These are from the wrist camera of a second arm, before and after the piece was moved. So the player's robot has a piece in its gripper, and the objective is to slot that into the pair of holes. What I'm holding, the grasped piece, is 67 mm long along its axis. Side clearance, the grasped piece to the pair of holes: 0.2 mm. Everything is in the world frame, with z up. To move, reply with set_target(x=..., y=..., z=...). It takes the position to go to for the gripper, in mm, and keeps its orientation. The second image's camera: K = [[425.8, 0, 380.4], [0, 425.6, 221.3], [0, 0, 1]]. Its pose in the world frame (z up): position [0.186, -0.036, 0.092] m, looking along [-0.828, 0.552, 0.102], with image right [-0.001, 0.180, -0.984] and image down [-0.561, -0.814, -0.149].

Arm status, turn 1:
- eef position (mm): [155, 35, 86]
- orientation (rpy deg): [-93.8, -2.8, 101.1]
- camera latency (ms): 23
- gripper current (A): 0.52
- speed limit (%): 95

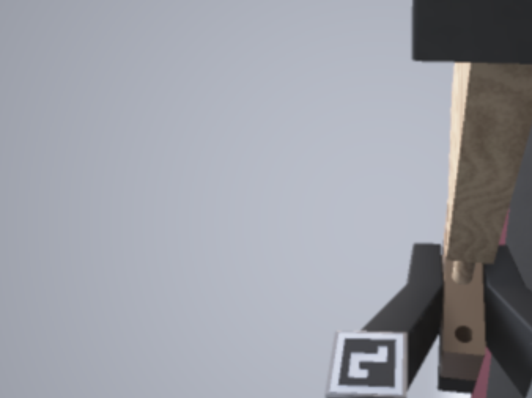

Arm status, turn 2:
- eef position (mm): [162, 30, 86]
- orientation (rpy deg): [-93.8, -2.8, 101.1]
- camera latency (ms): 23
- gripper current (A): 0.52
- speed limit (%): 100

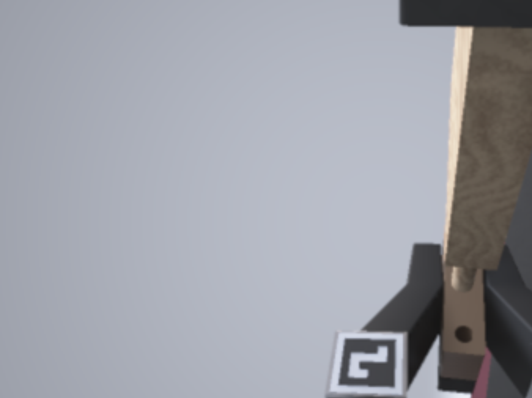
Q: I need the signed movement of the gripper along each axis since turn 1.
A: [7, -5, 0]
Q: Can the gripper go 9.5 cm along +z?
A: set_target(x=162, y=30, z=181)
